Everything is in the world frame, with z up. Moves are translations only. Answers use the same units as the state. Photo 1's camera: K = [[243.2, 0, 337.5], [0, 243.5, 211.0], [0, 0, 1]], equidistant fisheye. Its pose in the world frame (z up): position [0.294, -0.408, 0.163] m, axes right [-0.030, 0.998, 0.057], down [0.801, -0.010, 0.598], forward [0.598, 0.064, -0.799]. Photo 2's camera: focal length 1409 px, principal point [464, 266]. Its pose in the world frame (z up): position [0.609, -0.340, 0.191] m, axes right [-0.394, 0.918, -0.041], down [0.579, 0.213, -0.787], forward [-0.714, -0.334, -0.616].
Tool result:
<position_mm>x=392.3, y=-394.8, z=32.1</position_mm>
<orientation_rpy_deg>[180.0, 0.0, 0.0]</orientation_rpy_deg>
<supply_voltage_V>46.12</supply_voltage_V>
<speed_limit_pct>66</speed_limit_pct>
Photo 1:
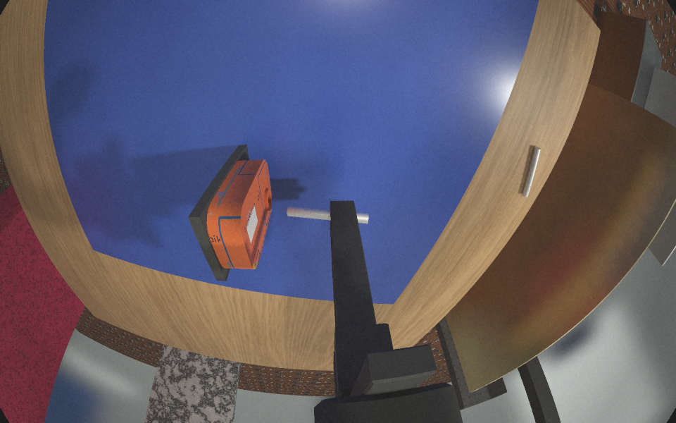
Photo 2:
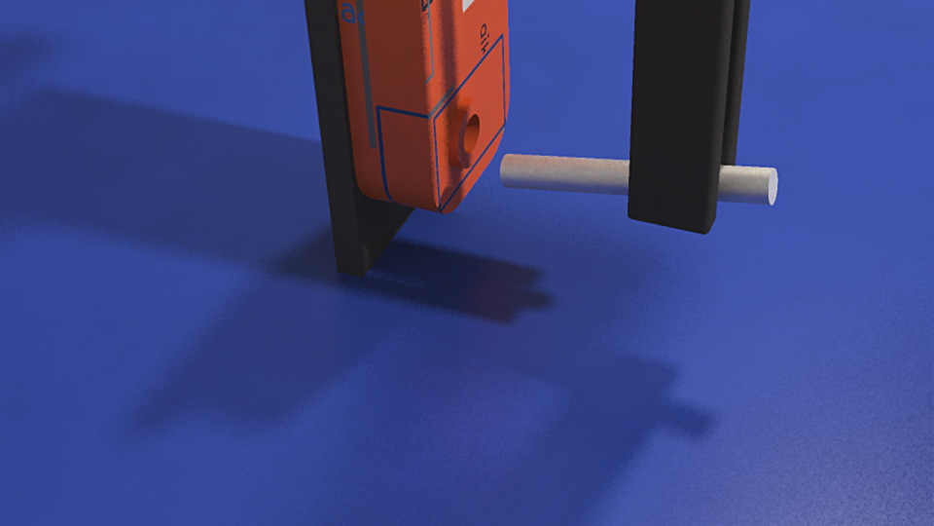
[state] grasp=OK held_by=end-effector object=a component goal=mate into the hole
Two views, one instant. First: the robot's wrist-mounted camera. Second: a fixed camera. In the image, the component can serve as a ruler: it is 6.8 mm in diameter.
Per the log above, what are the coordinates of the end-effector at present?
x=392.3, y=-394.8, z=32.1
